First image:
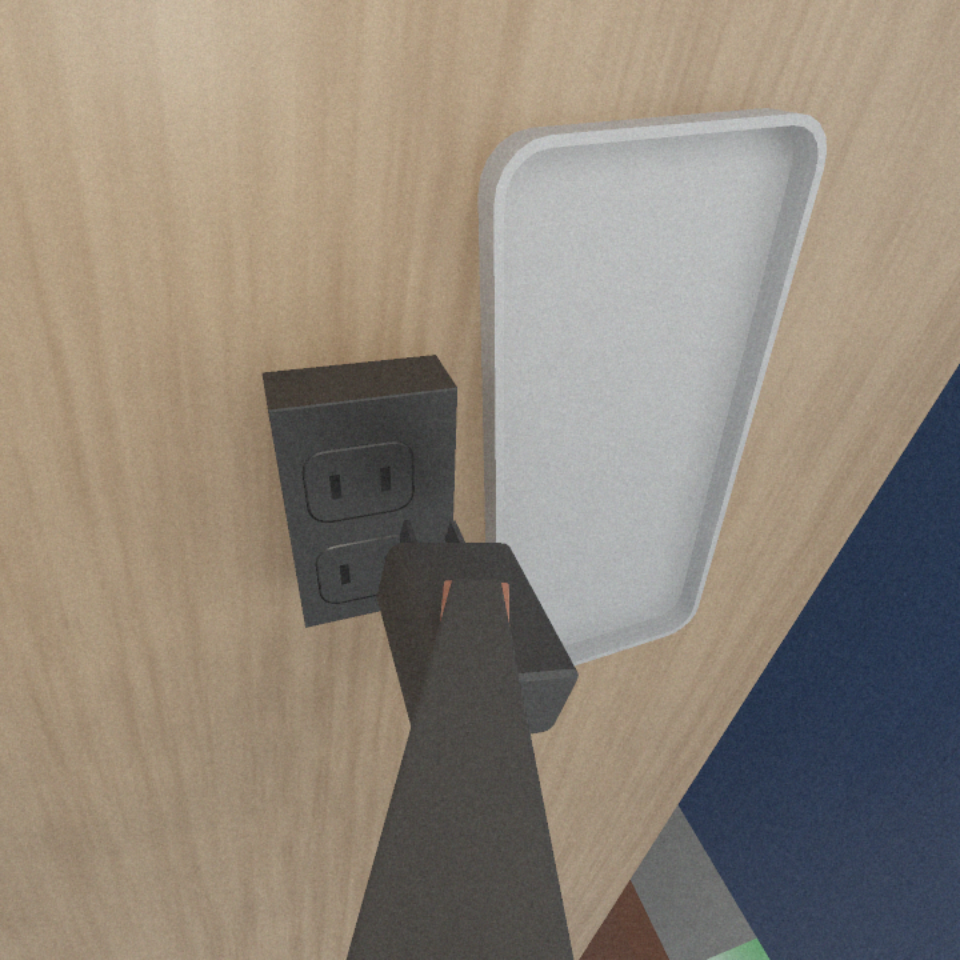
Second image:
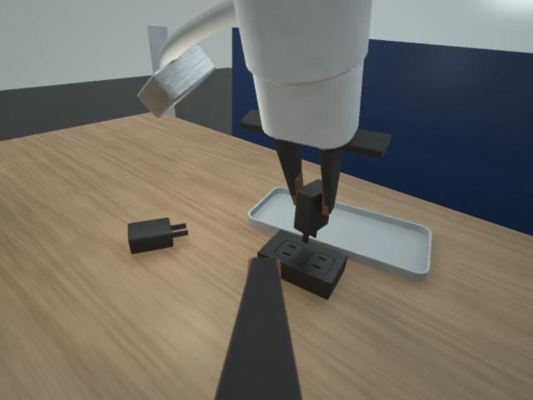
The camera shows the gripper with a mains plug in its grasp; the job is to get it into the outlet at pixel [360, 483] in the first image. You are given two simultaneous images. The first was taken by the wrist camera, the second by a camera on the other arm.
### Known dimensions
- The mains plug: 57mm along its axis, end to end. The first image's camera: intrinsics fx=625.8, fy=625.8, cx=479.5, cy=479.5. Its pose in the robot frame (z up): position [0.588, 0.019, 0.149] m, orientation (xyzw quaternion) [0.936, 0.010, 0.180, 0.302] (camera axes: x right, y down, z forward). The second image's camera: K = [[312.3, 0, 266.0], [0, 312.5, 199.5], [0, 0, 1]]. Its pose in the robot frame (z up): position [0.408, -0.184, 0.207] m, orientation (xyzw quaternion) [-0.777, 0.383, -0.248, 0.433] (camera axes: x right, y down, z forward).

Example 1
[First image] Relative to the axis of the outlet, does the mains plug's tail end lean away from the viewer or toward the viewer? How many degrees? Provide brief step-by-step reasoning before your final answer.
If it were straight, the mains plug would be seen about 43° from end-on
It's seen about 42° from end-on
Its tail end leans 43 - 42 = 1° toward the viewer, so its tip points away from the viewer
=> 1 deg toward
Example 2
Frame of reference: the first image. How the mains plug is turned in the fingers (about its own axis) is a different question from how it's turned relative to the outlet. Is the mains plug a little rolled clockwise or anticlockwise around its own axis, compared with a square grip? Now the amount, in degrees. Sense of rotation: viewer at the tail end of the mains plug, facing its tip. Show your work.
Across its tip, its midline runs from (401, 528) to (452, 529)
Square in the fingers, that would run from (400, 533) to (453, 524)
So it's rolled about 14° clockwise
=> 14 deg clockwise
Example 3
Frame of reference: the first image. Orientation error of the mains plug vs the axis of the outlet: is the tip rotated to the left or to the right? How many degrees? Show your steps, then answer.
Tip at (427, 529)
10 mm back along its center line: (437, 553)
If it were straight, that would be at (437, 554)
The difference has a component of 0.7 px to the left
At about 4.01 px/mm, that's 0.7 / 4.01 = 0.2 mm
Its tail end leans asin(0.2 / 10) = 1° that way, so its tip points to the right
=> 1 deg right
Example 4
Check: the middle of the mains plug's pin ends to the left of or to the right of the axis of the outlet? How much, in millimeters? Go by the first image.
11.7 mm right
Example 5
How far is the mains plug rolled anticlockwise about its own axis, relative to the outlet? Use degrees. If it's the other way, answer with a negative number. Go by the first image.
-13
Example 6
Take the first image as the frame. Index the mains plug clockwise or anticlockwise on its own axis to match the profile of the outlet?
anticlockwise
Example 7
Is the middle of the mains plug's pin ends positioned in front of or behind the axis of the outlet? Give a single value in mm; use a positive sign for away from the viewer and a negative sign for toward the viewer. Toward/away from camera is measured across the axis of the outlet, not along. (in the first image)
15.6
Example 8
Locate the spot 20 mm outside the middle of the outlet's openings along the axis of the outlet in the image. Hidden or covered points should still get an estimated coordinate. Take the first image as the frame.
(377, 533)
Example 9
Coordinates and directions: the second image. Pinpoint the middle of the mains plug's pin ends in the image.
(309, 239)
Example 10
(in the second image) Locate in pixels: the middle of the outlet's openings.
(289, 250)
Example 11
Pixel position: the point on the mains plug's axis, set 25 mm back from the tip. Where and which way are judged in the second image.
(311, 218)
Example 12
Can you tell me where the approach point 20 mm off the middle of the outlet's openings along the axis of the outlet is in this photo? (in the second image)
(291, 233)
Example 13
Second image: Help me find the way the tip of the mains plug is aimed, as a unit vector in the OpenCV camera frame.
[-0.03, 0.86, 0.51]
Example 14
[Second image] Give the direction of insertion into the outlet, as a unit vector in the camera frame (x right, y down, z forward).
[-0.05, 0.86, 0.50]
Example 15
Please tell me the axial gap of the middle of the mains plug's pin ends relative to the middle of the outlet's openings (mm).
8.2
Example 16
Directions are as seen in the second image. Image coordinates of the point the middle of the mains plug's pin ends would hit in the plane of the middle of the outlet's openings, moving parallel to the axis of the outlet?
(308, 246)
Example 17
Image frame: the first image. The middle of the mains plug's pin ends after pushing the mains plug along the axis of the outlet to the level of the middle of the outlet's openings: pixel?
(419, 510)
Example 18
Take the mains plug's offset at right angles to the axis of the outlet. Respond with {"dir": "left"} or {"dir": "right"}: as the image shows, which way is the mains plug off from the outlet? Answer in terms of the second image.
{"dir": "right"}
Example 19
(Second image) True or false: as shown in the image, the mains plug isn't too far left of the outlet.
True
